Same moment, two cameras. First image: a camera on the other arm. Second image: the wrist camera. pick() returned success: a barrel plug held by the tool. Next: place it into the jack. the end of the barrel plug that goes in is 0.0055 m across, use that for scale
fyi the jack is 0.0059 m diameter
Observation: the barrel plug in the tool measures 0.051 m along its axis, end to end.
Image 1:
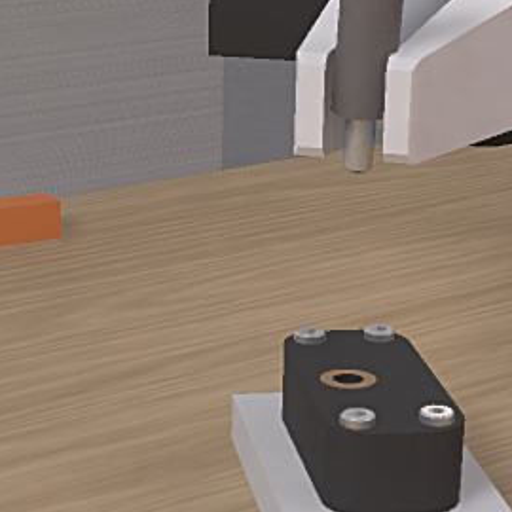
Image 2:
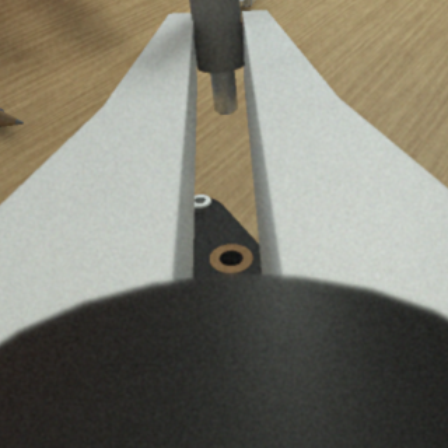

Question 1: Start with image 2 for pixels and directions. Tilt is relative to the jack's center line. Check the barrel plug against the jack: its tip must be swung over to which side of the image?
Left

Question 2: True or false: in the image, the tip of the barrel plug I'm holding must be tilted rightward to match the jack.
False

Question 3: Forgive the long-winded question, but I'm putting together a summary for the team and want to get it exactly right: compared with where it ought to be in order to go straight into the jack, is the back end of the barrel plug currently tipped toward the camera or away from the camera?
Away

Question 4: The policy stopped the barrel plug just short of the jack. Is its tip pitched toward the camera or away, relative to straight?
Its tip is pitched toward the camera.
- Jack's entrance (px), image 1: (348, 378)
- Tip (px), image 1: (356, 169)
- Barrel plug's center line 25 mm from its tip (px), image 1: (368, 32)
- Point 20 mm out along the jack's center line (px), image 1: (352, 275)
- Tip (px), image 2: (226, 111)
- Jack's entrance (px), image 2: (231, 258)
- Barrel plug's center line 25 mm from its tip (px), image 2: (214, 3)
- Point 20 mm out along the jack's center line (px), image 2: (228, 187)
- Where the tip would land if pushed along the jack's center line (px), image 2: (231, 258)
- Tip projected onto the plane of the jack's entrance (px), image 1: (347, 378)

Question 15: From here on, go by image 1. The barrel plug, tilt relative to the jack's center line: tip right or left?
Left

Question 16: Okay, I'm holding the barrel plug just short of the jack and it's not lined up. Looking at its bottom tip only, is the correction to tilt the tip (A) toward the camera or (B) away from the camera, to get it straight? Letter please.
A

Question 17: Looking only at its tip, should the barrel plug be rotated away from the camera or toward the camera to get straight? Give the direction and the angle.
Toward the camera, 7°
